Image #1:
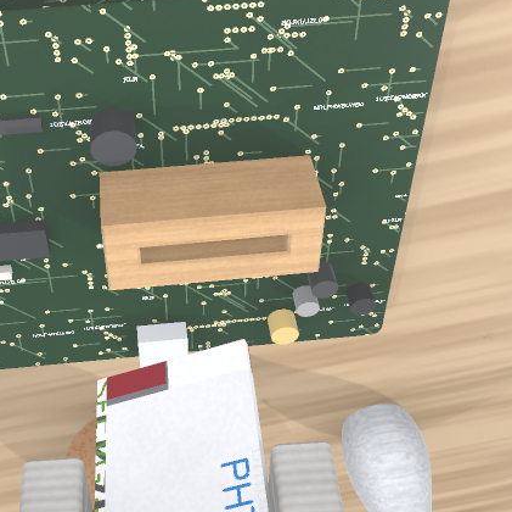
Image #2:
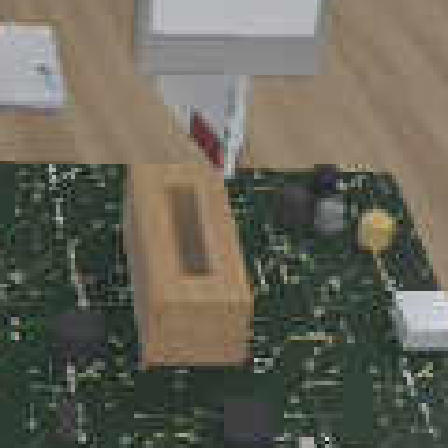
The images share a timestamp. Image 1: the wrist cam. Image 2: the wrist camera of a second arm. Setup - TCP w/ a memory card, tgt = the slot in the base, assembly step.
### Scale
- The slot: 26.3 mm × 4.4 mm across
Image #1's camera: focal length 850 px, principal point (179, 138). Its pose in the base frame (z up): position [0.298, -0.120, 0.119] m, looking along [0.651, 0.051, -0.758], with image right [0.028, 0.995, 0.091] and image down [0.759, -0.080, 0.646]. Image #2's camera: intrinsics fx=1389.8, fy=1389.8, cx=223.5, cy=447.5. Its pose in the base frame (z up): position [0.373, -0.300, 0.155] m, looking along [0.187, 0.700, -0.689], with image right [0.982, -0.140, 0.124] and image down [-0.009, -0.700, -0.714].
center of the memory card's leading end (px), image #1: (172, 362)
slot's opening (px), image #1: (214, 251)
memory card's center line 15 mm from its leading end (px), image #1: (177, 452)
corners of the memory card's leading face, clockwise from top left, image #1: (97, 379), (244, 337), (248, 345), (103, 386)
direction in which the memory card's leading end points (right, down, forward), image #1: [-0.05, -0.63, 0.77]
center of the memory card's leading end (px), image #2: (194, 133)
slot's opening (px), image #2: (187, 227)
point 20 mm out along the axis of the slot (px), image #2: (200, 123)
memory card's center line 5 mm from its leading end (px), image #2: (197, 105)
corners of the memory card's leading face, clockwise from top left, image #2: (154, 93), (166, 90), (236, 176), (224, 179)
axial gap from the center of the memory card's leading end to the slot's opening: 2.40 cm
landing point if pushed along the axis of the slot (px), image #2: (178, 261)
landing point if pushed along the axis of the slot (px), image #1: (160, 245)
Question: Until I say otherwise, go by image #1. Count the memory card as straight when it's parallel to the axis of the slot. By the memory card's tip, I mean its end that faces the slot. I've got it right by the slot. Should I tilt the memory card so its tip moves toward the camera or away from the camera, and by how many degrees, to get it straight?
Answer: Tip toward the camera, 2°
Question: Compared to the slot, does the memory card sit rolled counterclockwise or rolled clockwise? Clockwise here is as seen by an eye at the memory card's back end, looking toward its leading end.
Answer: counterclockwise
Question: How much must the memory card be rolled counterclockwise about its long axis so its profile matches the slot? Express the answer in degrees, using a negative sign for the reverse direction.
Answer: -19
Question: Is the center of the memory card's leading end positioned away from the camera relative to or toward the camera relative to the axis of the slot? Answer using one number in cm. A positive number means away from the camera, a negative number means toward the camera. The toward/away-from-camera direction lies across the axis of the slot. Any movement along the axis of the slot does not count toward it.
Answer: -0.33
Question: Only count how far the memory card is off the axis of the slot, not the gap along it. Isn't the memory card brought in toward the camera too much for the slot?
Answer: Yes
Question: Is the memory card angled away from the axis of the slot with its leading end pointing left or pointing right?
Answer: right
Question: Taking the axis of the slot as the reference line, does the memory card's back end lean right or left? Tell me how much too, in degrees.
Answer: left, 2°
